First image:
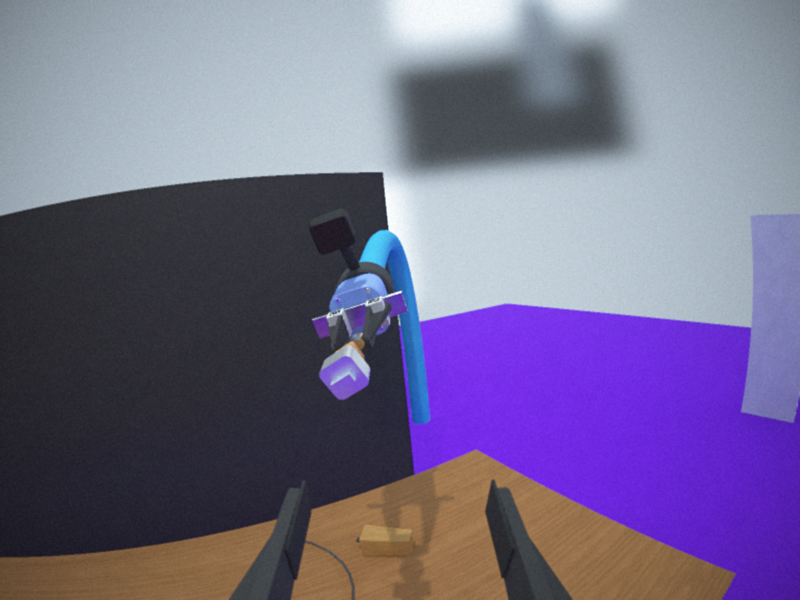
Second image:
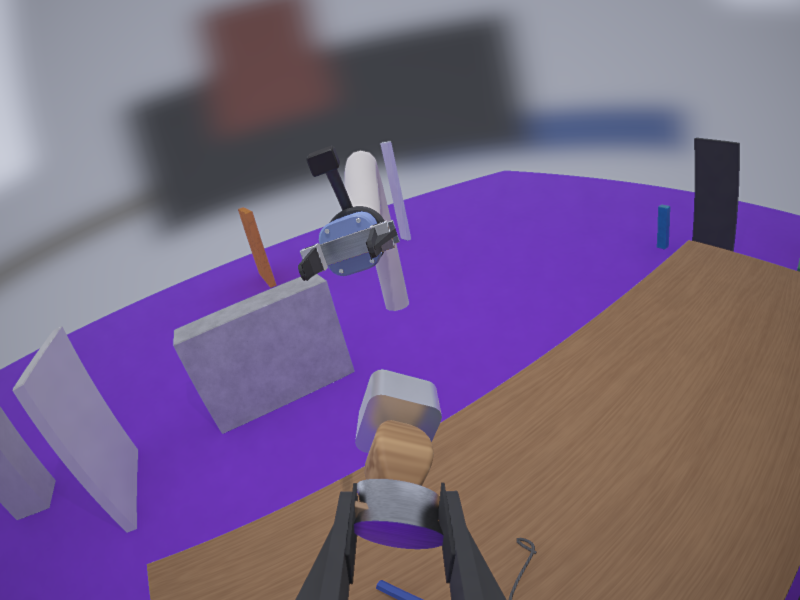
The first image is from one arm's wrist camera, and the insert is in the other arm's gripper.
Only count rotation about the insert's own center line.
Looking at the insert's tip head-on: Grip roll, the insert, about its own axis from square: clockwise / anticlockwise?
anticlockwise
